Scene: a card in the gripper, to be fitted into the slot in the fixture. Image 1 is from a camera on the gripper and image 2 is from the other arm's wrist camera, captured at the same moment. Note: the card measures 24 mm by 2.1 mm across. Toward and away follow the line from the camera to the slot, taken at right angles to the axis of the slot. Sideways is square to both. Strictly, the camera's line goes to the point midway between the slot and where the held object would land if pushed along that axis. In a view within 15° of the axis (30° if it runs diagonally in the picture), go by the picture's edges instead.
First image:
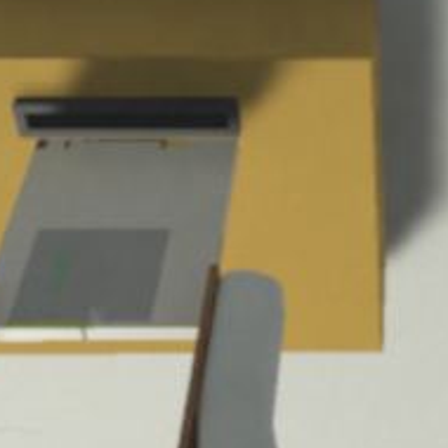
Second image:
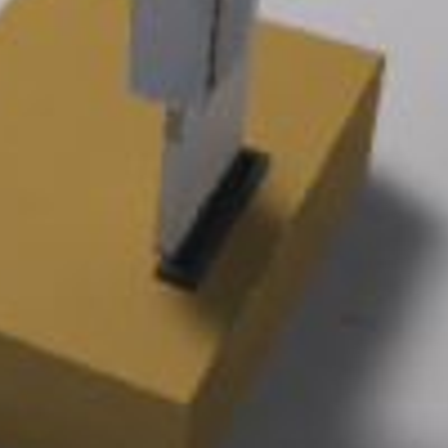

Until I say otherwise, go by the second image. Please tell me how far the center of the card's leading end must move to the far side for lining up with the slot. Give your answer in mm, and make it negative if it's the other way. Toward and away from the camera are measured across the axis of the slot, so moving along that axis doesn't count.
1.1

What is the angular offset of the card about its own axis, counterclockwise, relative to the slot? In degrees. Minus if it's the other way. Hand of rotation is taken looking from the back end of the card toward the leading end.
0.0

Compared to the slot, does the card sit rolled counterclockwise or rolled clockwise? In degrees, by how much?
0.0 deg
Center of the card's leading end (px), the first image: (139, 144)
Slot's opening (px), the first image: (127, 121)
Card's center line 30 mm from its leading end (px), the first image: (93, 320)
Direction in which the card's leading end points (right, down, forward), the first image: [-0.04, -0.65, 0.75]
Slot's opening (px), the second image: (215, 209)
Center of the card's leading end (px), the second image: (199, 197)
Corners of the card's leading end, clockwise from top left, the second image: (225, 140), (241, 145), (169, 259), (152, 253)
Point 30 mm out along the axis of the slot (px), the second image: (238, 4)
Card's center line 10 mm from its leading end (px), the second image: (205, 131)
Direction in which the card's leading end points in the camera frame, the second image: [0.00, 0.87, 0.49]
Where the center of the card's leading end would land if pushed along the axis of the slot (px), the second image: (197, 212)
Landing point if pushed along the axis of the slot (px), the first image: (142, 132)

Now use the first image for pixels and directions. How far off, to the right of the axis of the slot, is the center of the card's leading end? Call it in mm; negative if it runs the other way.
2.1

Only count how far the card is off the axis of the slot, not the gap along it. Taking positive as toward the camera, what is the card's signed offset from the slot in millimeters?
-1.0 mm

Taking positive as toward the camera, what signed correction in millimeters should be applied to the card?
+1.0 mm
